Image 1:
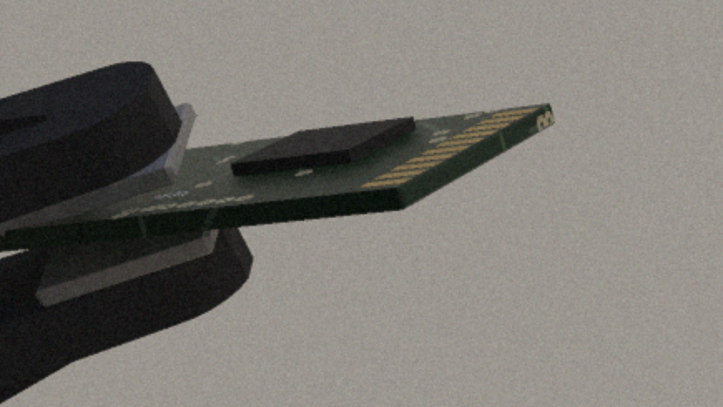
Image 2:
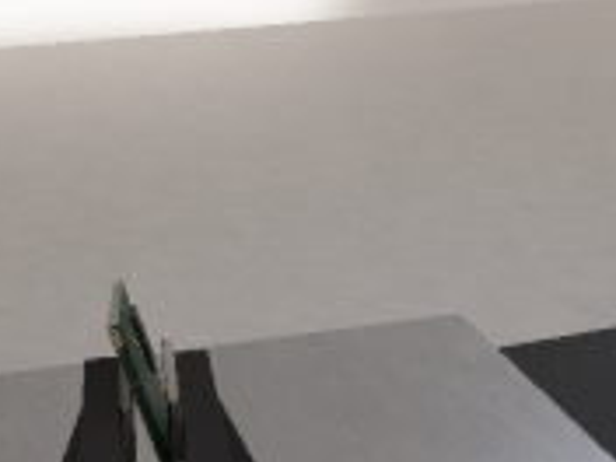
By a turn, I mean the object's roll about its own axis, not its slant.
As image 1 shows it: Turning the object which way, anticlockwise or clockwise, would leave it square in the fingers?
Anticlockwise
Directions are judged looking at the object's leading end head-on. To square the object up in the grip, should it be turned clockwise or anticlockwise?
Anticlockwise
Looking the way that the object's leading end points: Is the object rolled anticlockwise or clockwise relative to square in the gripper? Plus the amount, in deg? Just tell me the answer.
17° anticlockwise
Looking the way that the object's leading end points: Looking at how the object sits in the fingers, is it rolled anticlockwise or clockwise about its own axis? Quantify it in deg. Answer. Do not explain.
17° anticlockwise
